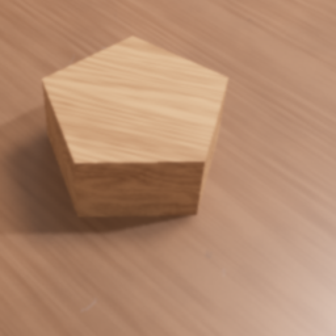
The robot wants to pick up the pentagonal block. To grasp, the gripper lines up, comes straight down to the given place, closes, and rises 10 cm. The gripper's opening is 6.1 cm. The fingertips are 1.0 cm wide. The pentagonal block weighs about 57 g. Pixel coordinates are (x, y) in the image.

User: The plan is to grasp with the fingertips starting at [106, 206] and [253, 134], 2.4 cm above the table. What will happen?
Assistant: It slips out as the fingers close.
